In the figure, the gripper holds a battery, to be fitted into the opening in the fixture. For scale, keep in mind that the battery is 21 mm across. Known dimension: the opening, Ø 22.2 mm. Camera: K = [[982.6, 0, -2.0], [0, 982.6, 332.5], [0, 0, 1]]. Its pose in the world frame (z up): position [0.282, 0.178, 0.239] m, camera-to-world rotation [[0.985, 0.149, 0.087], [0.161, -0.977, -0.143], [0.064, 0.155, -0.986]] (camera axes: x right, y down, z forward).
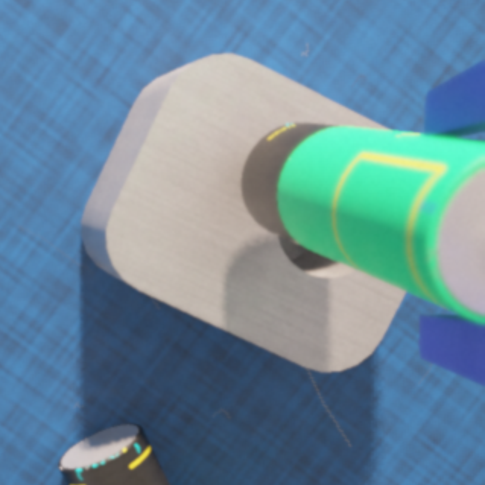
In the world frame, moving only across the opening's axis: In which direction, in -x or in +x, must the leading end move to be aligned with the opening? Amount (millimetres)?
+x, 12.3 mm
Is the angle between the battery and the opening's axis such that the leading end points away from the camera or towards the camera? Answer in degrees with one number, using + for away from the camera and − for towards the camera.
-1
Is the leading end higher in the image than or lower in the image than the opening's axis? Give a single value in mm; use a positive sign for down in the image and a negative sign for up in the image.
-7.3
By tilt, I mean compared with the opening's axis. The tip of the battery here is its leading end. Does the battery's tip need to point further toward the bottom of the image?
Yes
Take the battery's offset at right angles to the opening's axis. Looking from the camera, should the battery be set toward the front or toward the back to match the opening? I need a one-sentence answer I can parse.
It should be set toward the back.
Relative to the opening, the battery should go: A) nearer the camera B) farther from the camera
B
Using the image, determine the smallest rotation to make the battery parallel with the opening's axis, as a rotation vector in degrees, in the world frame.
[-5, -1, 0]
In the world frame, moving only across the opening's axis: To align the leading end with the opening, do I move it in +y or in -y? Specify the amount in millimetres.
-y, 6.1 mm
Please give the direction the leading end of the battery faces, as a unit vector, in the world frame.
[-0.02, 0.09, -1.00]
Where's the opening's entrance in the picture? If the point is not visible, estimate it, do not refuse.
(331, 221)
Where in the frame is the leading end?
(296, 180)
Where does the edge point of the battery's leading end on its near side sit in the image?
(240, 176)
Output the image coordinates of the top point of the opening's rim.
(337, 164)
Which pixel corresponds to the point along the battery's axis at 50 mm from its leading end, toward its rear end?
(430, 215)
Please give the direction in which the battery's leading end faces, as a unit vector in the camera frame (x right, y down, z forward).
[-0.07, -0.25, 0.97]
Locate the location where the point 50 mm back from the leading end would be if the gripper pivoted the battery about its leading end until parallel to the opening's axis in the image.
(431, 180)
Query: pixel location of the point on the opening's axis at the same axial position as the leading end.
(352, 223)
